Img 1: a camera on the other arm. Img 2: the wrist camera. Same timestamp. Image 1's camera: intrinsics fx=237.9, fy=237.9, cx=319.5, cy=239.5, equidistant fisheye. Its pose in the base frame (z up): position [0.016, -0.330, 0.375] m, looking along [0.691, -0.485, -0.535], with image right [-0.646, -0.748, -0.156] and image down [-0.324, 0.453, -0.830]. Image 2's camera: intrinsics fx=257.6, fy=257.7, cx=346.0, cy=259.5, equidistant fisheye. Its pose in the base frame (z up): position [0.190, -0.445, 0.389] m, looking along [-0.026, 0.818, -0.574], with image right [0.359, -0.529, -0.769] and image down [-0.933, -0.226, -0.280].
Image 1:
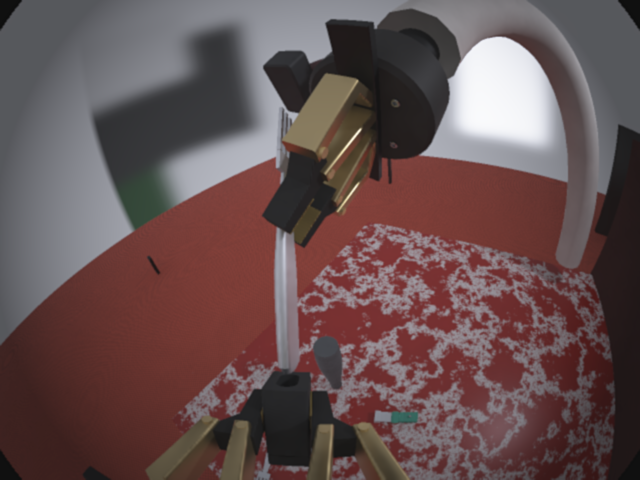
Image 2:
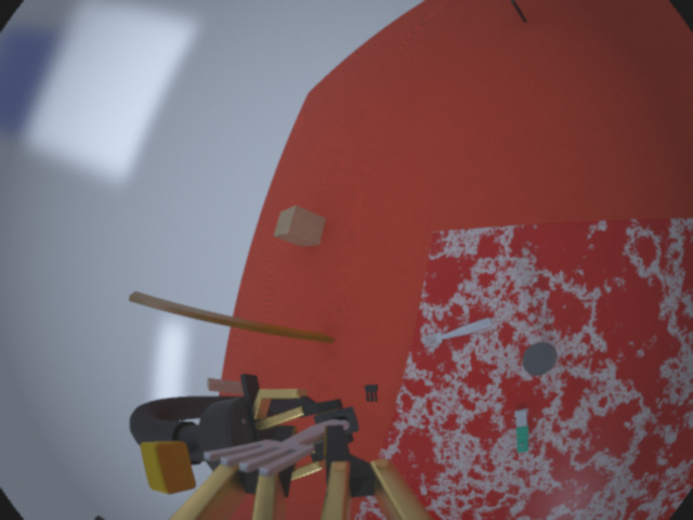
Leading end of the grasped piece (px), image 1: (289, 370)
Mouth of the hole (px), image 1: (288, 380)
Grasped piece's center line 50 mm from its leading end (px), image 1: (285, 268)
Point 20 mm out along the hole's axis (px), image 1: (287, 340)
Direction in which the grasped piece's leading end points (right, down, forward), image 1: [0.03, 0.99, -0.14]
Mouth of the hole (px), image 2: (336, 423)
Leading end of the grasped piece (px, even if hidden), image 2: (339, 423)
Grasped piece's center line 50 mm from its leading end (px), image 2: (321, 432)
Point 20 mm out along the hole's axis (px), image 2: (333, 425)
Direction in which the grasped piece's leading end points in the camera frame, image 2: [0.16, 0.51, 0.85]
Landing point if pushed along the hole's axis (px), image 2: (339, 423)
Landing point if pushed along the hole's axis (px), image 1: (290, 378)
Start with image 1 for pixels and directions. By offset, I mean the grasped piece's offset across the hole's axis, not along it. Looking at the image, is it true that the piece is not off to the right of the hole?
No
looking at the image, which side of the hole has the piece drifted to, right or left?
right
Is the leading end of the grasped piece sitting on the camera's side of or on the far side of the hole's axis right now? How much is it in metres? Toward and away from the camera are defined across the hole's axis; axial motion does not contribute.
Far side, 0.0025 m
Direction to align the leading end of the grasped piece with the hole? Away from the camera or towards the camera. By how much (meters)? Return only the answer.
Towards, 0.0025 m
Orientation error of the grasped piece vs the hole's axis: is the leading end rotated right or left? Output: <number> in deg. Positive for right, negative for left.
1
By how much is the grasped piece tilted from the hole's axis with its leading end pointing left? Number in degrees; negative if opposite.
-1
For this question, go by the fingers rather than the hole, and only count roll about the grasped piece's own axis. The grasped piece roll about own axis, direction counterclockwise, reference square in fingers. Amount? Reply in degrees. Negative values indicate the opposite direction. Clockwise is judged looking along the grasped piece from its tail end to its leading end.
-4
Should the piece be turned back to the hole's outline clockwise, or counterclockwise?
counterclockwise
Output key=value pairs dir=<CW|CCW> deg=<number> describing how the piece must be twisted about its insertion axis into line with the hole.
dir=CCW deg=17
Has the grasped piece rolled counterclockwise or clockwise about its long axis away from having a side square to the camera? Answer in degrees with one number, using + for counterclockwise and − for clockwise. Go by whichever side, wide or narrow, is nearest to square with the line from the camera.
-25
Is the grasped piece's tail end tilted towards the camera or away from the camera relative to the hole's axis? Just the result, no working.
Towards
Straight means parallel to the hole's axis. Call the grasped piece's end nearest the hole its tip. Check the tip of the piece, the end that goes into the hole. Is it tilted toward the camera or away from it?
Away from it
